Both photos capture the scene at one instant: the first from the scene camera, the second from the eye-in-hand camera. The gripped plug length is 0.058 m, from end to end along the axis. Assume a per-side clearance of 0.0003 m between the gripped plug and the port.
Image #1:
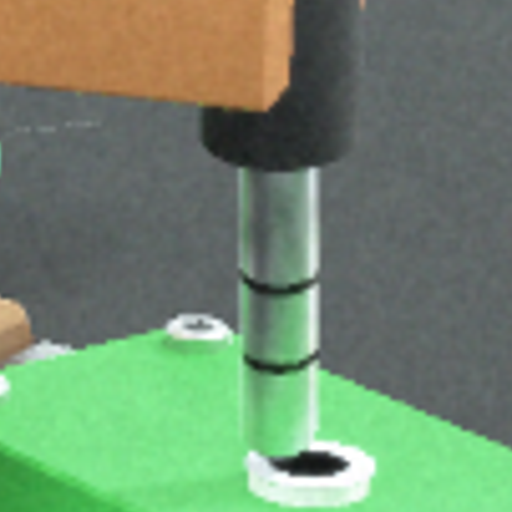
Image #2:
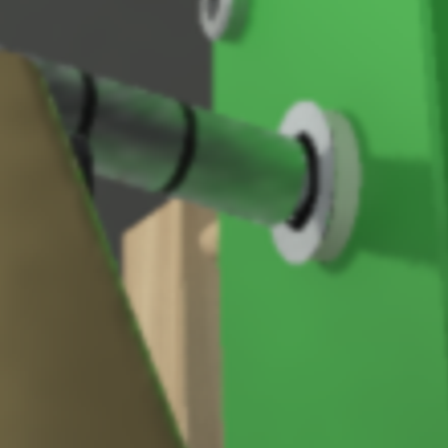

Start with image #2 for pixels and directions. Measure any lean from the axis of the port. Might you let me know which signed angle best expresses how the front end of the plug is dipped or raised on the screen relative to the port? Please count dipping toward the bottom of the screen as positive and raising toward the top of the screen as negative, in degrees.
+8°
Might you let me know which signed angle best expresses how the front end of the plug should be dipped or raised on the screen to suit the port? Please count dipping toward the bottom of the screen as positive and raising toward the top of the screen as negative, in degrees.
-8°
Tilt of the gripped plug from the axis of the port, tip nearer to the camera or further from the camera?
Further
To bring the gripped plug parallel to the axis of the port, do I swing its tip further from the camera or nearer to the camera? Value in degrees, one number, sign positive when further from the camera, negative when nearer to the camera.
-6
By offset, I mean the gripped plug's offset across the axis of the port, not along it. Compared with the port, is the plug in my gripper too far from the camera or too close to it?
It's too close to the camera.
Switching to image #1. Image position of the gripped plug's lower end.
(278, 447)
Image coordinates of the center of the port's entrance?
(309, 464)
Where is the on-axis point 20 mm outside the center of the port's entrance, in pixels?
(321, 243)
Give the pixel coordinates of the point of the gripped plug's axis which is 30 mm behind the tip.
(280, 134)
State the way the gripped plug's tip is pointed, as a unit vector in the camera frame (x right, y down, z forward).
[0.03, 0.81, 0.58]
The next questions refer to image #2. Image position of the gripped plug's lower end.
(292, 185)
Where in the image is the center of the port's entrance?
(300, 181)
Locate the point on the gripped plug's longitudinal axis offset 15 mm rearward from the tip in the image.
(95, 124)
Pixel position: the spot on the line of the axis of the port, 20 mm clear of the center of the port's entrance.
(25, 140)
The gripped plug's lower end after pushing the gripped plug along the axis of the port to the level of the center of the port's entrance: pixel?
(316, 189)
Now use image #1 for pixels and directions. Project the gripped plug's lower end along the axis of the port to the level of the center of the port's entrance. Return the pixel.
(277, 466)
